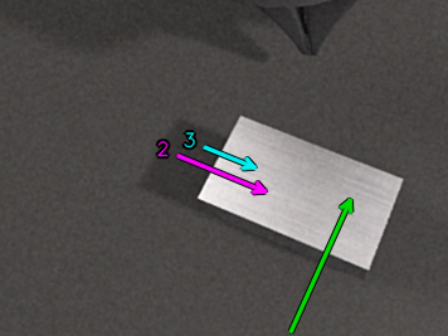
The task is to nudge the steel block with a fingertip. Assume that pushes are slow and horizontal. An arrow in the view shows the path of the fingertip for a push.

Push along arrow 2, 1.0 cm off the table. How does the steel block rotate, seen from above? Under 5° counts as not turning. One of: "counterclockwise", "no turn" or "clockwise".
no turn

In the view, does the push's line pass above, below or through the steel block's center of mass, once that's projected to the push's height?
Through it

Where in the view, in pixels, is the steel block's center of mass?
(306, 202)

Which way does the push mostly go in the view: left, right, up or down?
right

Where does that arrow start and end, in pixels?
From (178, 155) to (264, 191)
